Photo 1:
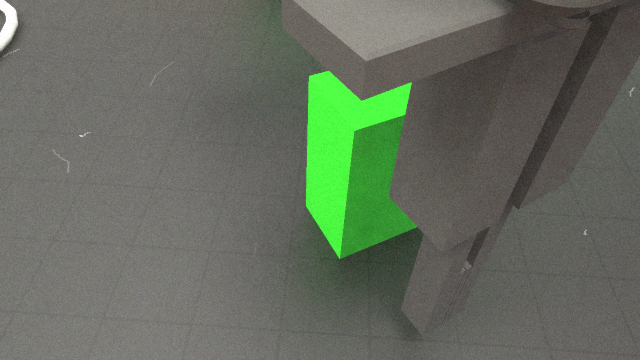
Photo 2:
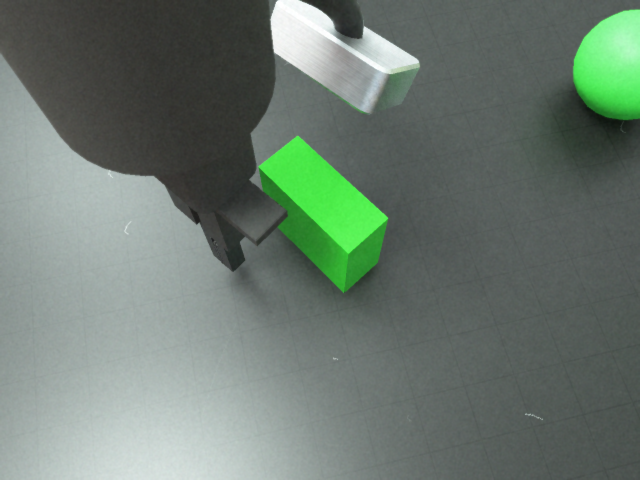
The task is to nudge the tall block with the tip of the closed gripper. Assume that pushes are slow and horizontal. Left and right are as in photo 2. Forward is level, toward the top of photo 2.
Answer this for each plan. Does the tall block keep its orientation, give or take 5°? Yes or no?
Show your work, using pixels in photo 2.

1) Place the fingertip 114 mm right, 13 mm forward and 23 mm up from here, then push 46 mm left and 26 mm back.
Center of mass: [321, 217]
Path: [434, 221] to [349, 265]
Looking along the push, its line passes 34 mm left of the center of mass.
Pushing on the left turns it clockwise.
Answer: No
